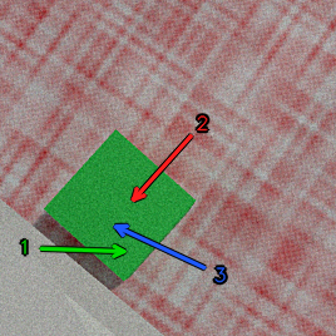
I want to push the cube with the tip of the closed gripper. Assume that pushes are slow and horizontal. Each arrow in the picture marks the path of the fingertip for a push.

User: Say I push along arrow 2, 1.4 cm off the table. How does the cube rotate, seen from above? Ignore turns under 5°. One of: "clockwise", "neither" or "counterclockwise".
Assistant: neither
